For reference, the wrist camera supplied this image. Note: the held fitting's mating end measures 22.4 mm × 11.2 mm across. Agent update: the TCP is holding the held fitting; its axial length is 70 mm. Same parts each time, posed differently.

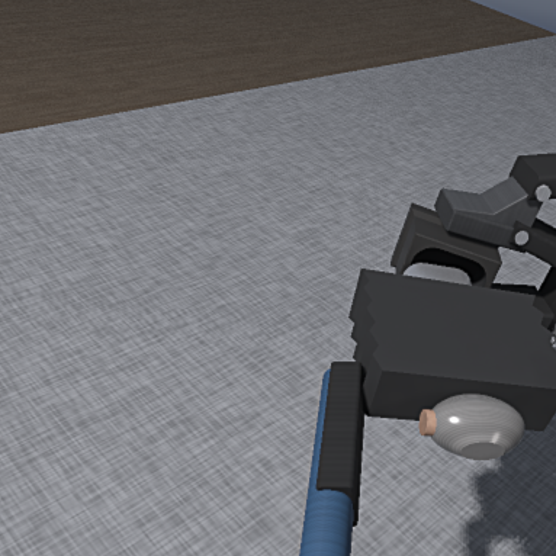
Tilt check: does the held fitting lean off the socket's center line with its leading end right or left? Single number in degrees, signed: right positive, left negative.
-6

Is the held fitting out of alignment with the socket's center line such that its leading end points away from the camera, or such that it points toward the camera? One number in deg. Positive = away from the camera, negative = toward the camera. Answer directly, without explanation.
-11

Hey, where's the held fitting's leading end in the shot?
(435, 279)

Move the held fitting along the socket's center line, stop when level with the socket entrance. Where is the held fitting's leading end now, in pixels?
(435, 275)

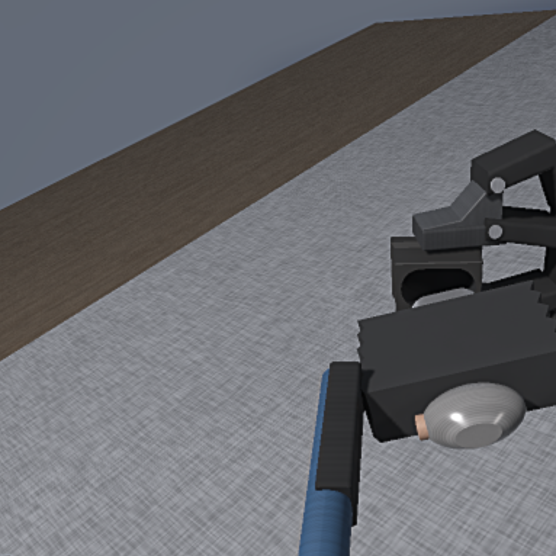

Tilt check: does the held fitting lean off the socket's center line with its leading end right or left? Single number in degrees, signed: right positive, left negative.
-3

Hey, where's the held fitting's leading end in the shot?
(444, 307)

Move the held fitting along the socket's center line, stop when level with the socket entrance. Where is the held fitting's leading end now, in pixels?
(443, 295)

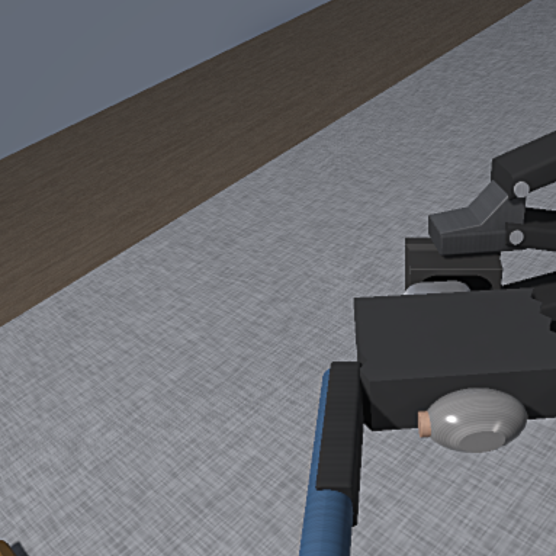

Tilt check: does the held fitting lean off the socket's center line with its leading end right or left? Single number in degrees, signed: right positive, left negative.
-6

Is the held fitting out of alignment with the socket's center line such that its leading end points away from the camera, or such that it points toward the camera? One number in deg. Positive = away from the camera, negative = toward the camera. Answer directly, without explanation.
-3

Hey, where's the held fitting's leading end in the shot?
(436, 296)

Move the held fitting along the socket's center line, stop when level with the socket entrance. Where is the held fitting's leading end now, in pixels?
(436, 294)

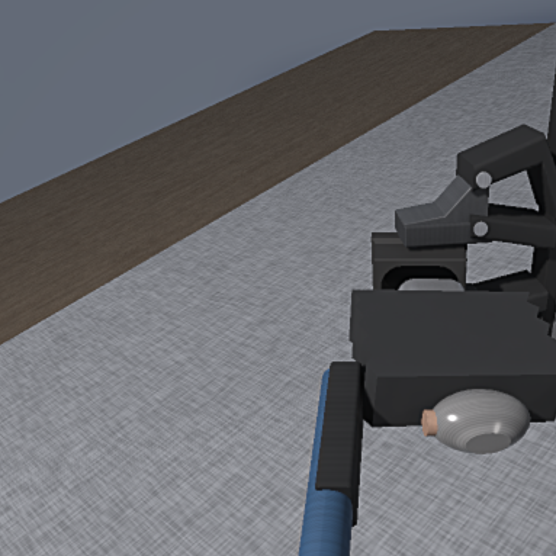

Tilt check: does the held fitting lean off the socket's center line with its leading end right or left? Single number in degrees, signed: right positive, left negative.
-9

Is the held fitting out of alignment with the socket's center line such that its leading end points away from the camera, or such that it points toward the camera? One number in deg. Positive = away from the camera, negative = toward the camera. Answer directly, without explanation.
-8

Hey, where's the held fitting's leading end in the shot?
(430, 293)

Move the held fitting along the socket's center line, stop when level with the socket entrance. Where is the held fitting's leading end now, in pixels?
(430, 291)
